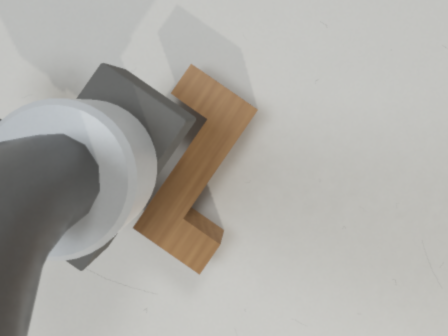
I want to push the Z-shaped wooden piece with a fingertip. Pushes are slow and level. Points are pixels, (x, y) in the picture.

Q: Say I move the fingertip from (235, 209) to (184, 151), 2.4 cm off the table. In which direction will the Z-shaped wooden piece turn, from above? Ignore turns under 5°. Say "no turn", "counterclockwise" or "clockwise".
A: no turn
